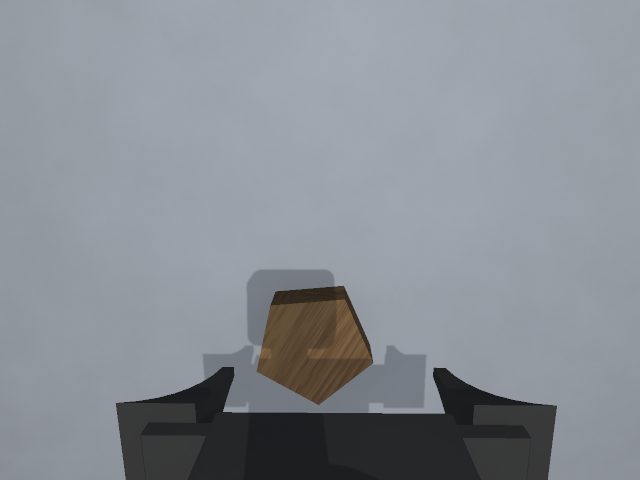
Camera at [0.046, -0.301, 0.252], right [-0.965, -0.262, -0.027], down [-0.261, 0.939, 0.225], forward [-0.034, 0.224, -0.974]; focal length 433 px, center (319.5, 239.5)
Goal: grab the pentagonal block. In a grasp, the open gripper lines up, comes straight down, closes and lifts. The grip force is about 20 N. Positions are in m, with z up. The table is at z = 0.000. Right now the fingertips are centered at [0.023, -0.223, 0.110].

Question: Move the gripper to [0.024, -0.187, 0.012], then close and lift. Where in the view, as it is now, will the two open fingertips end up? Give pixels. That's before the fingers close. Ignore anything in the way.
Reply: [255, 338] and [375, 338]

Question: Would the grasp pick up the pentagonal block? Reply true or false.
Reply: true

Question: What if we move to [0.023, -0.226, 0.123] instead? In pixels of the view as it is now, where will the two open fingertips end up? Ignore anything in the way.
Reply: [228, 385] and [446, 386]

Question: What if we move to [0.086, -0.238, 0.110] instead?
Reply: [68, 289] and [272, 289]
